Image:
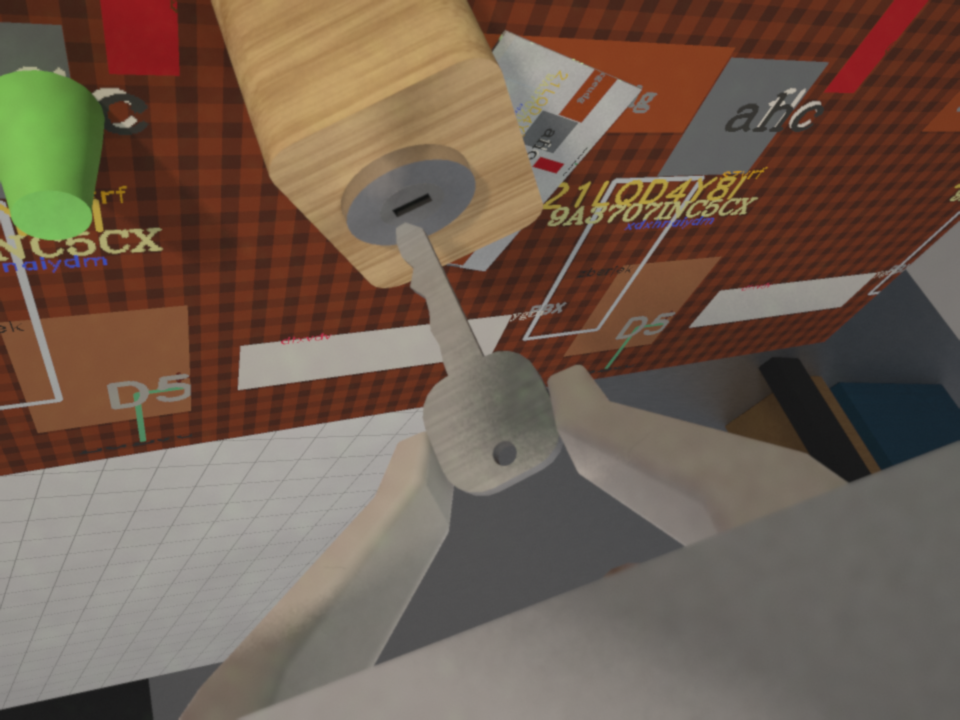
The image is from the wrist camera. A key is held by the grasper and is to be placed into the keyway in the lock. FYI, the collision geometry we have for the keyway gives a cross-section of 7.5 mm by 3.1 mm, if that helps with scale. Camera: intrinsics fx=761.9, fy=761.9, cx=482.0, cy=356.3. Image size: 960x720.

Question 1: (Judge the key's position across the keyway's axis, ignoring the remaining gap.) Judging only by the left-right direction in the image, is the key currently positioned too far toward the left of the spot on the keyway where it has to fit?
Yes
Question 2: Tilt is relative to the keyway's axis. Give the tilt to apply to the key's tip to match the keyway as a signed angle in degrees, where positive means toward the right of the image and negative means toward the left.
+2.5°
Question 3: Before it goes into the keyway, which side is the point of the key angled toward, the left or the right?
It's angled toward the left.
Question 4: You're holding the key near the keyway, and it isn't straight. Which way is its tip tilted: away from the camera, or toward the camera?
away
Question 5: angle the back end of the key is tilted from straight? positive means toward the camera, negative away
+5.4°
